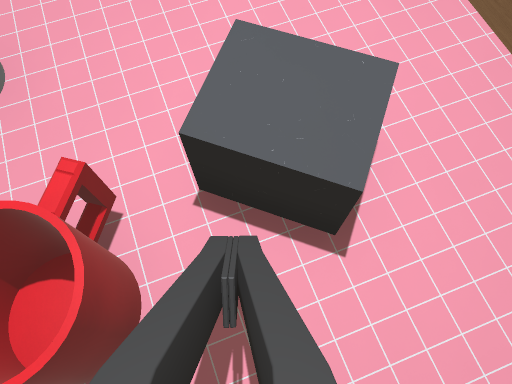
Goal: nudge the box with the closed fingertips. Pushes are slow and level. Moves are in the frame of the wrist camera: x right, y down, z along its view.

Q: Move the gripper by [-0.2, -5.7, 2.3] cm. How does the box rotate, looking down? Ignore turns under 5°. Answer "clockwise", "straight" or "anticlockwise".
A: clockwise

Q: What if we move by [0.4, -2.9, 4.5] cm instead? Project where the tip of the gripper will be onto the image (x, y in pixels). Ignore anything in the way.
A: [246, 188]

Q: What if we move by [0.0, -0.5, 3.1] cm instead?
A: [237, 237]
